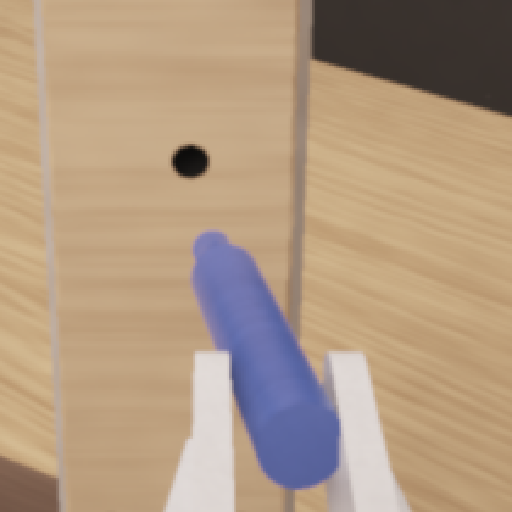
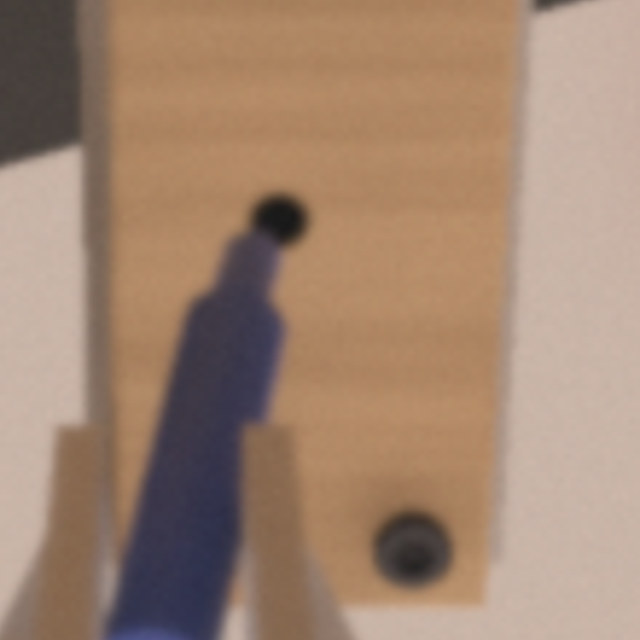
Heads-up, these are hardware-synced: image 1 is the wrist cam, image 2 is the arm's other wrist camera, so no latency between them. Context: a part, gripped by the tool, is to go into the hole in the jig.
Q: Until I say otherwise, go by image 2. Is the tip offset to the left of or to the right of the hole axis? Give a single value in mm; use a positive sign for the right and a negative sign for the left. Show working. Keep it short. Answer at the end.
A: Tip at (252, 250), hole at (279, 221)
Gap along the axis ≈ 11.5 mm
Pushed straight in, it lands at (248, 177)
Its miss has a component of 27.6 px to the left
Scale that way ≈ 15.01 px/mm
Offset = 27.6 / 15.01 = 1.8 mm
Answer: -1.8
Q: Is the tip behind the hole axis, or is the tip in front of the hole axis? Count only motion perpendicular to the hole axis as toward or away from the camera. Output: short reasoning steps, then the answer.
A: Image 2: tip at (252, 250), hole at (279, 221)
Image 1: tip at (210, 245), hole at (190, 161)
Let g be the gap along the axis, d the offset away from image 2's camera, and s the offset to the right in image 2
s ≈ -1.8 mm
In image 2 it looks 1.7 mm out along the axis: 0.41 g + 0.91 d + 0.01 s = 1.7
In image 1 it looks 8.3 mm out along the axis: 0.48 g - 0.87 d + 0.08 s = 8.3
Solving: g = 11.6 mm, d = -3.3 mm
Answer: in front
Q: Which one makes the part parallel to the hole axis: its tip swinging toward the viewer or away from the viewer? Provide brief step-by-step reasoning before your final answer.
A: Tip at (252, 250)
30 mm back along its center line: (178, 570)
If it were straight, that would be at (265, 485)
The difference has a component of 87.6 px away from the viewer
At about 15.92 px/mm, that's 87.6 / 15.92 = 5.5 mm
Its back end leans asin(5.5 / 30) = 11° that way, so its tip points toward the viewer
Answer: away
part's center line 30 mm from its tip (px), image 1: (276, 389)
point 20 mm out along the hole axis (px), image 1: (188, 266)
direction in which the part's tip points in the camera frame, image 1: [-0.16, -0.16, 0.97]
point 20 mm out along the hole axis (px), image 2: (289, 357)
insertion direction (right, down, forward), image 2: [0.00, -0.43, 0.90]
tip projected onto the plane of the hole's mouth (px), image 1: (209, 187)
